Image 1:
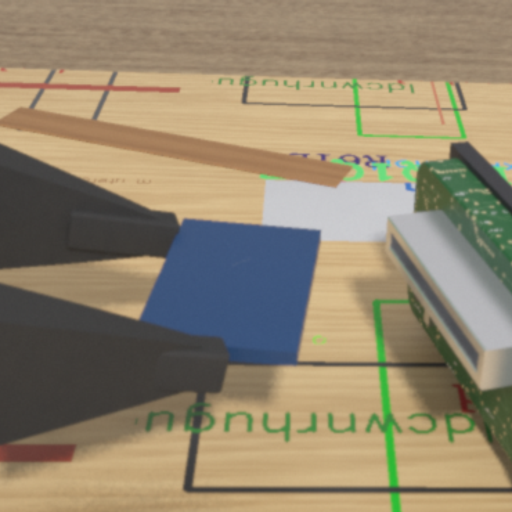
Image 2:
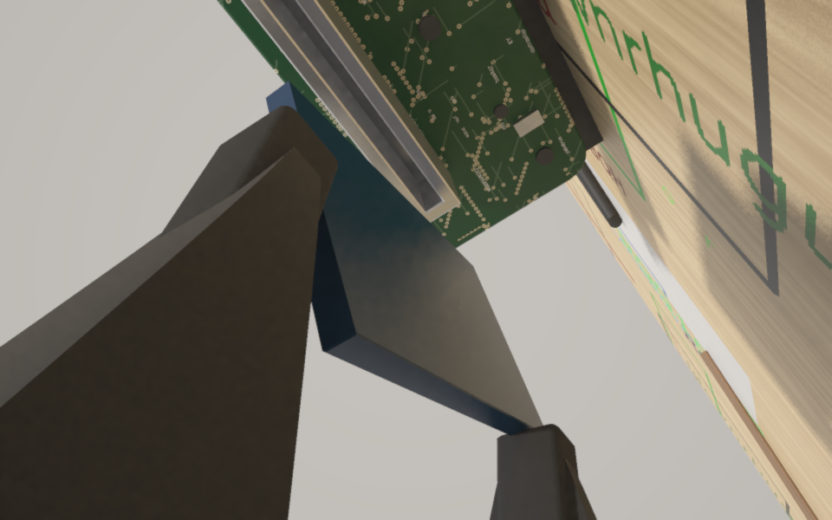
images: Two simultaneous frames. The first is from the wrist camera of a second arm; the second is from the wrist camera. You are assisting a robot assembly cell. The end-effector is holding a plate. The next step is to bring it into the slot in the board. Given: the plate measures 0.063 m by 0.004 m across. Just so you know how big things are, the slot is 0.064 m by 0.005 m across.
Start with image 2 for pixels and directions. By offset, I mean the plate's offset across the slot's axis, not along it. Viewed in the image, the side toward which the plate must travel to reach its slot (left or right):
Left

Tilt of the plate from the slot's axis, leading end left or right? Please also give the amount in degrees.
left, 9 degrees

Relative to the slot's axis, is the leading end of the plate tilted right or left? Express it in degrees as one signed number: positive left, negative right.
9

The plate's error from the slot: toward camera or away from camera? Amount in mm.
Away from camera, 9 mm.

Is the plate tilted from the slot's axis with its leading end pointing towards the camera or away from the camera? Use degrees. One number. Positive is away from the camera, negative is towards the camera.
-19

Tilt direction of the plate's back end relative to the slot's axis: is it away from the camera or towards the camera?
away
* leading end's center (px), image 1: (310, 291)
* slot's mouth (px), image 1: (429, 295)
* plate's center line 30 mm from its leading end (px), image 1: (197, 282)
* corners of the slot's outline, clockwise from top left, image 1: (390, 231), (478, 354), (476, 371), (389, 247)
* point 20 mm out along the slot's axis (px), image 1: (357, 305)
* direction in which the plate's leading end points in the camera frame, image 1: [1.00, 0.08, 0.01]
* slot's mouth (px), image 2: (354, 101)
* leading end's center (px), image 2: (394, 201)
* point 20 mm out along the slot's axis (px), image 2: (357, 137)
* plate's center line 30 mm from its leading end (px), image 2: (447, 346)
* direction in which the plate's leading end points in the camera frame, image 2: [-0.28, -0.78, 0.56]
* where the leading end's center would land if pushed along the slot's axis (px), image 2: (383, 136)
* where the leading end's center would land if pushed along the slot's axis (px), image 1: (416, 278)

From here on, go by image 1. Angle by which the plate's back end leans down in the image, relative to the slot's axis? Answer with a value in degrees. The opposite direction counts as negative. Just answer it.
-12

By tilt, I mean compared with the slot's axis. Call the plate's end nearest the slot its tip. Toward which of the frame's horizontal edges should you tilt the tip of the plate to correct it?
Toward the top edge

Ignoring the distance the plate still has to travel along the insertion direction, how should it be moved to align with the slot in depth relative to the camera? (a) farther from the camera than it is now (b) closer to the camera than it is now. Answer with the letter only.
b
